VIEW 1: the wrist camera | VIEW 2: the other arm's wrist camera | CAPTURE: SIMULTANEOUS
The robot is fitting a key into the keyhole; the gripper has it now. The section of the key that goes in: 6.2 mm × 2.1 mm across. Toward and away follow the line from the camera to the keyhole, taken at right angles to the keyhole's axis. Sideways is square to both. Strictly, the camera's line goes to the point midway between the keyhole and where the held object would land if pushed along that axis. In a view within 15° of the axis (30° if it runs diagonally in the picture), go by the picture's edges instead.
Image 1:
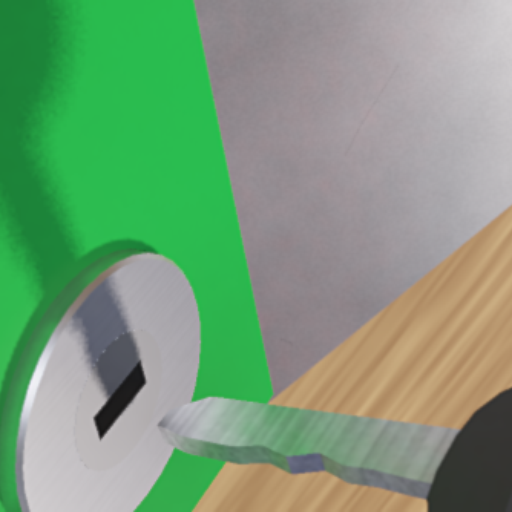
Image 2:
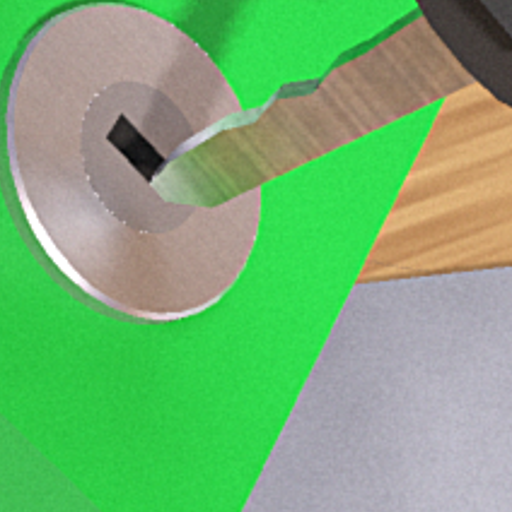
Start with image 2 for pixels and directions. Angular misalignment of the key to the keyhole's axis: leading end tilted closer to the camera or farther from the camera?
closer

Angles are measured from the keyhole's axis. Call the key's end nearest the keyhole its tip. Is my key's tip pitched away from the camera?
No.

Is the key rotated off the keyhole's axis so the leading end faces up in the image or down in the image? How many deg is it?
down, 4 degrees

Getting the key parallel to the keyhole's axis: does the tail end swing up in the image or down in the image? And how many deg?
down, 4 degrees

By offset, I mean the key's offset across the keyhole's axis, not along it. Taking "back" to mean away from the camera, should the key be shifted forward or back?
back
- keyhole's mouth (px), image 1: [120, 399]
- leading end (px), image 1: [166, 426]
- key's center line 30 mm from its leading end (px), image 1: [476, 470]
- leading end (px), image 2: [161, 184]
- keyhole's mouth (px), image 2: [143, 156]
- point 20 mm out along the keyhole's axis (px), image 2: [325, 82]
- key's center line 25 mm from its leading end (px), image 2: [424, 53]
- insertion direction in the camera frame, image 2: [-0.62, 0.28, 0.73]
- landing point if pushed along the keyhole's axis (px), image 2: [133, 195]
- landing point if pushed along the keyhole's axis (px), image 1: [134, 417]

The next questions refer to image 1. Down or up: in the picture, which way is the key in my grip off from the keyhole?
down

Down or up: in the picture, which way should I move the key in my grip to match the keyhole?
up

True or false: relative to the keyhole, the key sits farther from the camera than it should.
True

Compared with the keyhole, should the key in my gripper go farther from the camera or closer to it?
It should go closer to the camera.
